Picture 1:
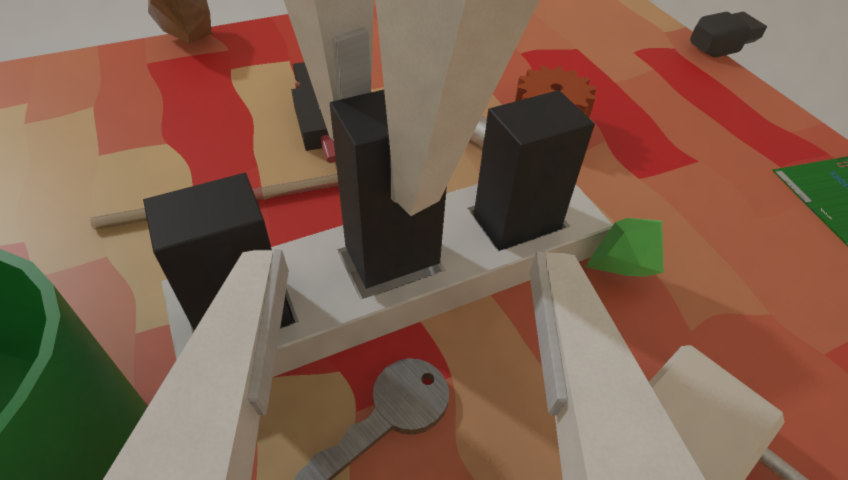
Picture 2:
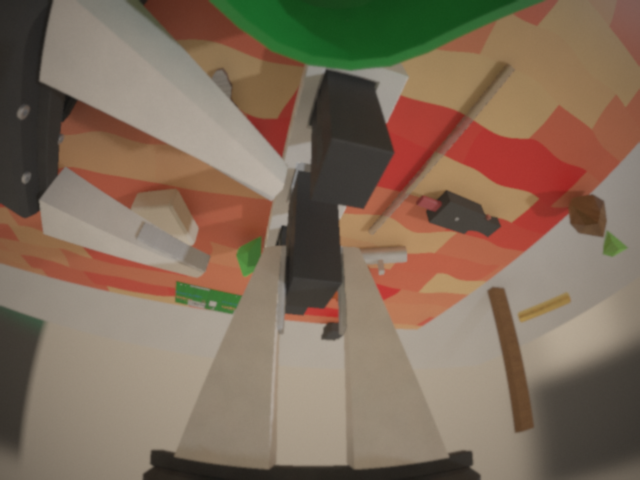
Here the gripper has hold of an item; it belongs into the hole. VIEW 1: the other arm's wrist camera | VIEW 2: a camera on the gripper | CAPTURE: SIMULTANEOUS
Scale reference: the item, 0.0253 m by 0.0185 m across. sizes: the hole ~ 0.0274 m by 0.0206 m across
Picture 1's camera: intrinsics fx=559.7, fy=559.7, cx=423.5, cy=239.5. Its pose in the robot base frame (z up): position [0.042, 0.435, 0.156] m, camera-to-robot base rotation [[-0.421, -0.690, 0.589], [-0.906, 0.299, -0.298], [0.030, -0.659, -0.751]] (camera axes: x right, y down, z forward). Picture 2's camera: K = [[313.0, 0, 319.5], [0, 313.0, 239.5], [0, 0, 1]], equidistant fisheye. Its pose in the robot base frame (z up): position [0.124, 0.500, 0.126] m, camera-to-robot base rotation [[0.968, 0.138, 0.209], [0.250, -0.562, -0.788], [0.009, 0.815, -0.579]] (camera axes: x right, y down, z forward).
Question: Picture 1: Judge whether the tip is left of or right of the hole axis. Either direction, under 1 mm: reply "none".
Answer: none

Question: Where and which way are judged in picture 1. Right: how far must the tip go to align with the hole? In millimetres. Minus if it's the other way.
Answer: -1

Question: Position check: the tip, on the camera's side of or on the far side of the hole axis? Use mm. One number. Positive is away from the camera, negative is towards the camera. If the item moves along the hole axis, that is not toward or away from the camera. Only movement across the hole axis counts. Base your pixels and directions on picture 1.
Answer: 0

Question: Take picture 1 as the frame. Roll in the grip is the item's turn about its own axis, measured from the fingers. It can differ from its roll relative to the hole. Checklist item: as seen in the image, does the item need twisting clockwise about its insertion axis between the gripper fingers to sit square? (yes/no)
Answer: No

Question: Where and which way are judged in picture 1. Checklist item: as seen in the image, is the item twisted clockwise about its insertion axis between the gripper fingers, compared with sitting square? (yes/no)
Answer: Yes

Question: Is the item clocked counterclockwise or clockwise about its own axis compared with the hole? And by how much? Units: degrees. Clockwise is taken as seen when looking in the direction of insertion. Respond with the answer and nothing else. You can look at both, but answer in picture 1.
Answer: 0 degrees

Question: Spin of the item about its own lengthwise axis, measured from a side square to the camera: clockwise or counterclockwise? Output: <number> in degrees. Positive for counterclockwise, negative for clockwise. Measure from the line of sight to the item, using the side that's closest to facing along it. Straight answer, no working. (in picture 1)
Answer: 22
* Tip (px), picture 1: [392, 255]
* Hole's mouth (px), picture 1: [390, 259]
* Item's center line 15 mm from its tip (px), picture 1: [391, 224]
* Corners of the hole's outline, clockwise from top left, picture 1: [340, 250], [415, 226], [442, 269], [362, 297]
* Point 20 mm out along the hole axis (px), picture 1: [389, 217]
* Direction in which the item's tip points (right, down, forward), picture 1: [-0.03, 0.66, 0.75]
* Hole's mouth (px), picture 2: [312, 187]
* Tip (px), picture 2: [311, 191]
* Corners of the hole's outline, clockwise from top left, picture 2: [298, 163], [340, 171], [325, 207], [287, 201]
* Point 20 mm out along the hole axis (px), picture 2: [312, 217]
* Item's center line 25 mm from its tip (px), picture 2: [310, 231]
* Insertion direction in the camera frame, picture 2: [-0.01, -0.82, 0.58]
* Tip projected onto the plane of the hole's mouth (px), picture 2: [311, 187]
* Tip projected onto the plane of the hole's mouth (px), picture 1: [392, 260]
